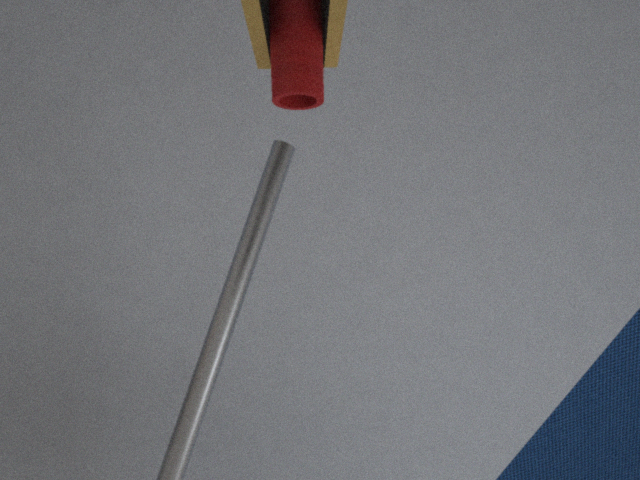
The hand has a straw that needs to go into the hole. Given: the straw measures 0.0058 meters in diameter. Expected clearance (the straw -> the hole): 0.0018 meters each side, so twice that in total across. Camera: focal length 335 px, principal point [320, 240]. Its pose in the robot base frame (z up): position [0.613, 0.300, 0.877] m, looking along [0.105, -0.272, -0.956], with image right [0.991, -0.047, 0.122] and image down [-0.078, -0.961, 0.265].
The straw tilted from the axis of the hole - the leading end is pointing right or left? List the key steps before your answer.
Leading end at [284, 145]
50 mm back along its center line: [217, 340]
If it were straight, that would be at [291, 341]
The difference has a component of 70.2 px left
At about 4.07 px/mm, that's 70.2 / 4.07 = 17.2 mm
Its back end leans asin(17.2 / 50) = 20° that way, so its leading end points right
Answer: Right

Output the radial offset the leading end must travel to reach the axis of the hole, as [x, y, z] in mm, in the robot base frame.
[3.7, 0.0, 0.7]

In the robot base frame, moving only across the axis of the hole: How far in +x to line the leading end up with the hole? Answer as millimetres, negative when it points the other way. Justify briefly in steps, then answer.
Move right ≈ 3.8 mm, along [1.00, -0.04, 0.04]
Move away from the camera ≈ -0.6 mm, along [0.03, -0.21, -0.98]
x: 3.8 × 1.0 + -0.6 × 0.03 = 3.8 mm
Answer: 3.8

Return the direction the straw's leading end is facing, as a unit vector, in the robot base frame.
[0.39, 0.87, -0.29]

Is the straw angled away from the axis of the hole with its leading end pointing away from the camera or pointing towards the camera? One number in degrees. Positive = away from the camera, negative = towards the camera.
7

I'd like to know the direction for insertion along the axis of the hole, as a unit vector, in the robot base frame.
[0.04, 0.98, -0.21]
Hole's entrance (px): [298, 101]
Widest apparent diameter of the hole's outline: 38 px
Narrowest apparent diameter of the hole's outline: 13 px
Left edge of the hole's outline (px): [279, 101]
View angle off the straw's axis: 72 deg
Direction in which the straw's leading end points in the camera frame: [0.31, -0.95, 0.08]
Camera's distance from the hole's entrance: 9.0 cm
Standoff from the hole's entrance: 10.5 mm
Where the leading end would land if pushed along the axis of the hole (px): [283, 102]
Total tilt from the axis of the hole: 21 deg
